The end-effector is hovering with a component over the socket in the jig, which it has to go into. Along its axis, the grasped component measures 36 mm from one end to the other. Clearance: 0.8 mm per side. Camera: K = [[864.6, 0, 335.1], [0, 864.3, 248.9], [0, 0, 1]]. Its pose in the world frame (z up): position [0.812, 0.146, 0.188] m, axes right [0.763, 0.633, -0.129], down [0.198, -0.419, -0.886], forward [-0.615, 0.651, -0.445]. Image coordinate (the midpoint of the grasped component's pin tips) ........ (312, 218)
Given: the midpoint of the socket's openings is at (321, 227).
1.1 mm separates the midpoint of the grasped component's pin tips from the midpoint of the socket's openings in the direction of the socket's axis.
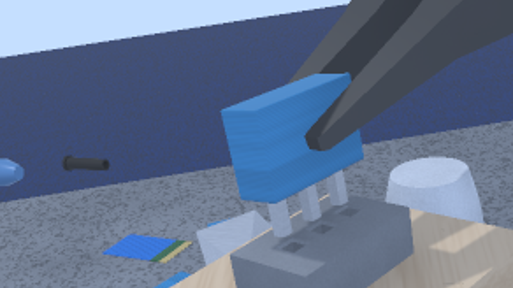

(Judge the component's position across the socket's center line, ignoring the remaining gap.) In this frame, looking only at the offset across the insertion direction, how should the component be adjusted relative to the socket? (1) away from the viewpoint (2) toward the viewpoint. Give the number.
2

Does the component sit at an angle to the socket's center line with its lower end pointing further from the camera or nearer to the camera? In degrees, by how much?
Nearer, 5°

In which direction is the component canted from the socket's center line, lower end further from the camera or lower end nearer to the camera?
Nearer

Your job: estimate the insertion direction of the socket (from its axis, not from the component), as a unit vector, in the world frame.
[0.00, 0.00, -1.00]

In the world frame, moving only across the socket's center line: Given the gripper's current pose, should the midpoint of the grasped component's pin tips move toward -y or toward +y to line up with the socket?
-y

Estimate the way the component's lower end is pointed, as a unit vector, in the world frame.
[0.09, -0.04, -1.00]

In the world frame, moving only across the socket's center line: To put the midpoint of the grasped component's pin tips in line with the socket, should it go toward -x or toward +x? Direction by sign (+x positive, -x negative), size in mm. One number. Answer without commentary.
4.6

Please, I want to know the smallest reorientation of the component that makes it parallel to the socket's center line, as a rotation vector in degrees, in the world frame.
[2, 5, 0]

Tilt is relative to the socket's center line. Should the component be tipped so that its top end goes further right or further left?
right

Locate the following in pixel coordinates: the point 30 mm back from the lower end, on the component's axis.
(292, 114)

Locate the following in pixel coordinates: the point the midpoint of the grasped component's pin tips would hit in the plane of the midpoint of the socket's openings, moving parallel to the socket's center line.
(313, 221)

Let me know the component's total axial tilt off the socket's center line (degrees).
5°
